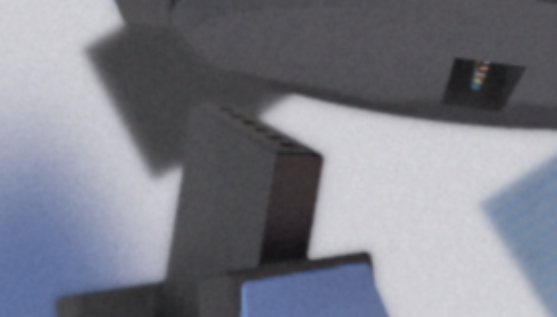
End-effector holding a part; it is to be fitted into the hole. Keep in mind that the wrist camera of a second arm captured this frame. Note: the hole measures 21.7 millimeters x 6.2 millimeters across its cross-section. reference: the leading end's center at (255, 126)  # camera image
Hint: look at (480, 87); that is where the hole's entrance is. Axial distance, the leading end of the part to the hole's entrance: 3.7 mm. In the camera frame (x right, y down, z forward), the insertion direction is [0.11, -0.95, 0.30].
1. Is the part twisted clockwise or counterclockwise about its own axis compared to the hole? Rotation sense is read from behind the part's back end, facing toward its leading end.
clockwise
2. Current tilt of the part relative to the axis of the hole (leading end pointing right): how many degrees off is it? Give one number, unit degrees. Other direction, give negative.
1
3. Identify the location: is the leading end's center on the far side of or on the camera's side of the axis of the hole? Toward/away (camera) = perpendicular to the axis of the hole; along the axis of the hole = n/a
far side
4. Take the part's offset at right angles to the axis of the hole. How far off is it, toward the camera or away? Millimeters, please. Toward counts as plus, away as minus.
-17.3 mm
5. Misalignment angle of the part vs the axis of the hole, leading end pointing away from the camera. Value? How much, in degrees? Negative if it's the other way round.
-21
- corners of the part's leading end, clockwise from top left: (191, 102), (238, 104), (326, 153), (276, 152)
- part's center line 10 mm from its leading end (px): (240, 220)
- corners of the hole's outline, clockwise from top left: (454, 57), (526, 66), (501, 112), (440, 104)
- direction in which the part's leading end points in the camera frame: [0.17, -0.98, -0.05]
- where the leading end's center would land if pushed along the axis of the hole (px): (261, 91)
